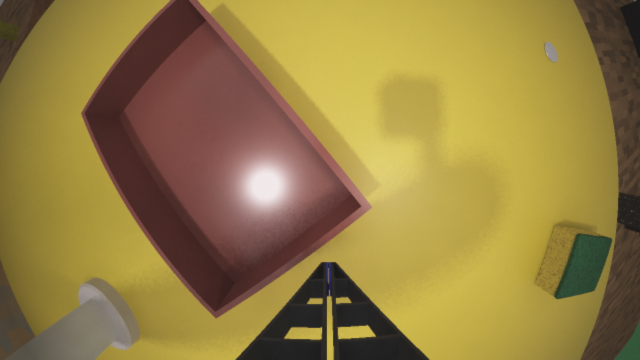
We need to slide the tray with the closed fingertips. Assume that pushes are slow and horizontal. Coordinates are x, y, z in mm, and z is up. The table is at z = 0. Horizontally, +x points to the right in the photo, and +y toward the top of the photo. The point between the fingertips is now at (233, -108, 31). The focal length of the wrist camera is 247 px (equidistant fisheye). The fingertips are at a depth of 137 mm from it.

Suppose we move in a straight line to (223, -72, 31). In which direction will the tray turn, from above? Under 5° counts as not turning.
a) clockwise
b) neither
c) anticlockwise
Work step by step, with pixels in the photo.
The push goes from (328, 269) to (311, 210).
In the photo, it goes mostly up.
The center of mass is at (203, 147). Projected to the push's height, it's at (190, 147).
The push's line passes right of the center of mass.
Pushing up, right of the center of mass, turns it counterclockwise.
Answer: c
